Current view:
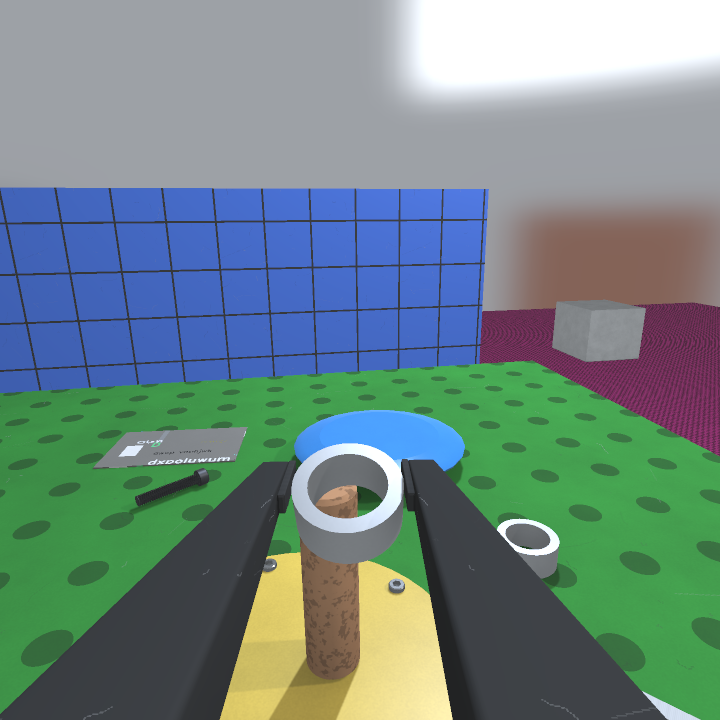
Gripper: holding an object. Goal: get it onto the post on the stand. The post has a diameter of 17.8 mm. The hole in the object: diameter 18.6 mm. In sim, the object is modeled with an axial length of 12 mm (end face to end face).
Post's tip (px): (327, 485)
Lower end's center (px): (349, 515)
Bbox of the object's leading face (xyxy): [296, 474, 402, 564]
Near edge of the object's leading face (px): (353, 564)
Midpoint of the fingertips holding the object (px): (348, 467)
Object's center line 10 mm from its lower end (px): (348, 489)
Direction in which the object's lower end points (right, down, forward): [0.02, 0.80, 0.60]
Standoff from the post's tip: 5.8 mm
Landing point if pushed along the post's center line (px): (350, 536)
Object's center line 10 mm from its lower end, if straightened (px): (348, 479)

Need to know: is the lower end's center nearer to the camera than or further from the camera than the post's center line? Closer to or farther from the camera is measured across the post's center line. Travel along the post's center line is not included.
Nearer

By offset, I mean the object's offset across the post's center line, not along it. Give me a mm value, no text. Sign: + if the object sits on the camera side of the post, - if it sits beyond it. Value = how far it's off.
25.2

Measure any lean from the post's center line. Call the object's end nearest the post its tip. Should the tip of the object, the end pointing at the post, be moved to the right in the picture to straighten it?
No

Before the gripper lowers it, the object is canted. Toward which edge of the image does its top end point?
Left

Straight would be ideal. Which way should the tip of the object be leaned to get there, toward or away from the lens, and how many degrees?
Toward the lens, 20.8°

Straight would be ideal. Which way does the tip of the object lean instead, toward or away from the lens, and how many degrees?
Away from the lens, 20.8°

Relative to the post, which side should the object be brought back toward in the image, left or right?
Left

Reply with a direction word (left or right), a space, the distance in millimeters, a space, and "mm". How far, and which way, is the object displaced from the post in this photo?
right 5.8 mm
